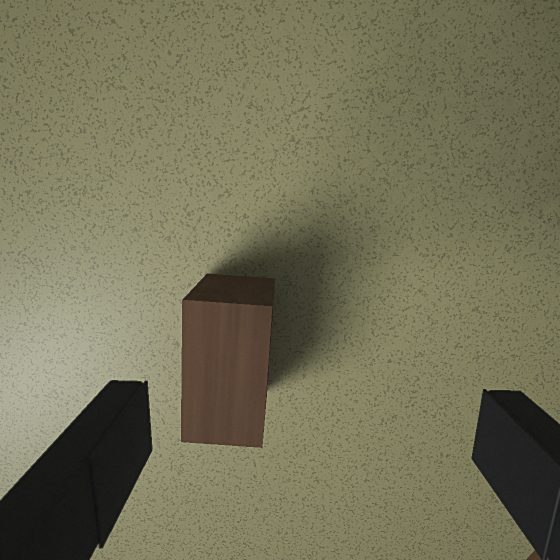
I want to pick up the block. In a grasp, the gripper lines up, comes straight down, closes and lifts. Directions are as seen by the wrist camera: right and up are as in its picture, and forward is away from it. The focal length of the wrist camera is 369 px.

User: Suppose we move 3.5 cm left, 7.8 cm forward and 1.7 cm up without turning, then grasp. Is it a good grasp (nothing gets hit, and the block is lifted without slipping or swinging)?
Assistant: Yes

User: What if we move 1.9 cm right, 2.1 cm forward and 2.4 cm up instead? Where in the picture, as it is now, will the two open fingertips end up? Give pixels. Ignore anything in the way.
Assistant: (226, 325) and (500, 332)

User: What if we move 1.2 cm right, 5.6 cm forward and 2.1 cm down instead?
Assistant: (221, 416) and (437, 422)
